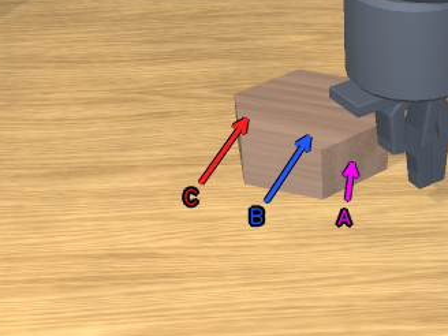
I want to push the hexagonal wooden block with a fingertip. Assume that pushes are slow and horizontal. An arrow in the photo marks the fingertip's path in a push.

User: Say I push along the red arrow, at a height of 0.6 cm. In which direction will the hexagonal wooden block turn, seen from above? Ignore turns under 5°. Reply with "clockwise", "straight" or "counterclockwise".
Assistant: clockwise
